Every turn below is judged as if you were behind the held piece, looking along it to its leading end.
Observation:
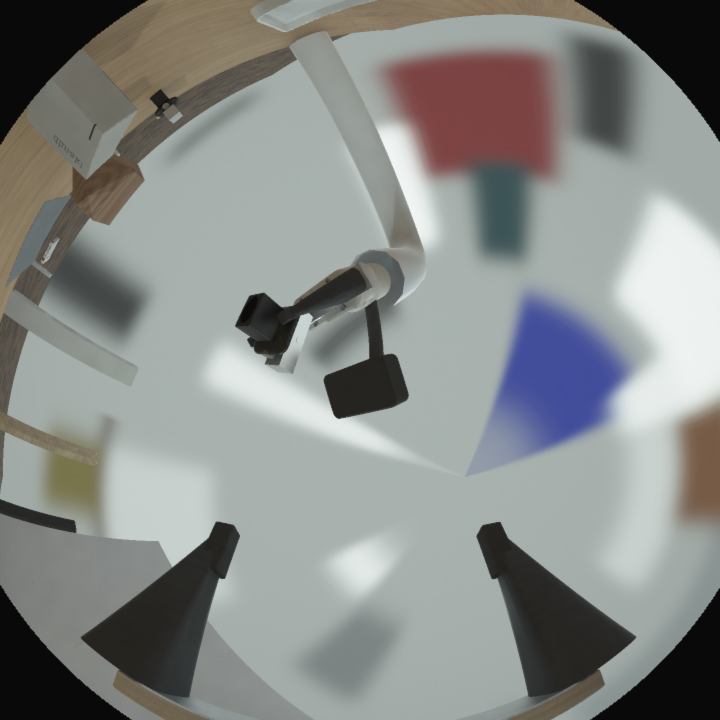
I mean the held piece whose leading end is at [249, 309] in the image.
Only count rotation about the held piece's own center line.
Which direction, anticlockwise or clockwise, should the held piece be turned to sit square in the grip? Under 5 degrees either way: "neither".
Clockwise

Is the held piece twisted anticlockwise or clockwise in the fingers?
Anticlockwise
